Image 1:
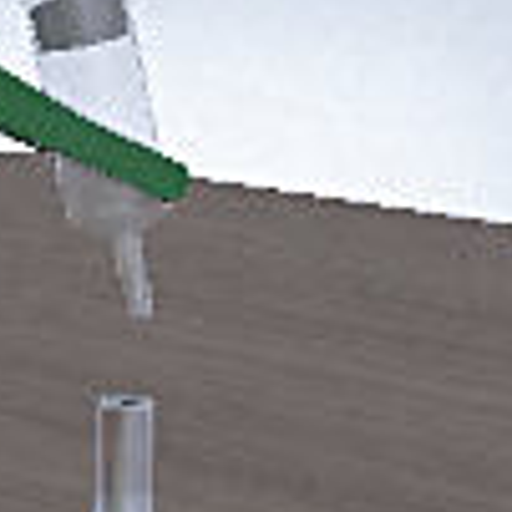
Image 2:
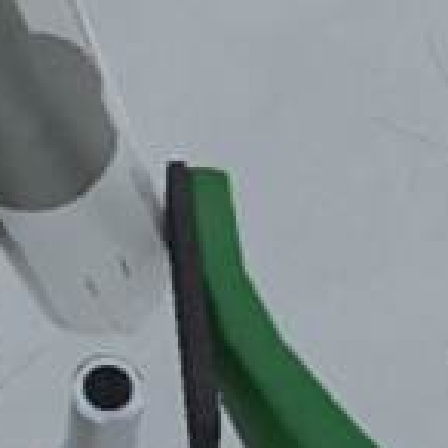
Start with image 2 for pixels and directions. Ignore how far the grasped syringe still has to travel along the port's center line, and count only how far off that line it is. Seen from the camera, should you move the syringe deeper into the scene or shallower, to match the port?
Shallower
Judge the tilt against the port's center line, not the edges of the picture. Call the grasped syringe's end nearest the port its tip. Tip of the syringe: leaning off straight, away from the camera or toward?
Away
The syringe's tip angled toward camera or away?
away
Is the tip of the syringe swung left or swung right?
It's swung right.
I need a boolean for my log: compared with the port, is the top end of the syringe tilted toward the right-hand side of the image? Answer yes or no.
no
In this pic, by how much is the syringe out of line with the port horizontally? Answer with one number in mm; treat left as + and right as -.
-1 mm
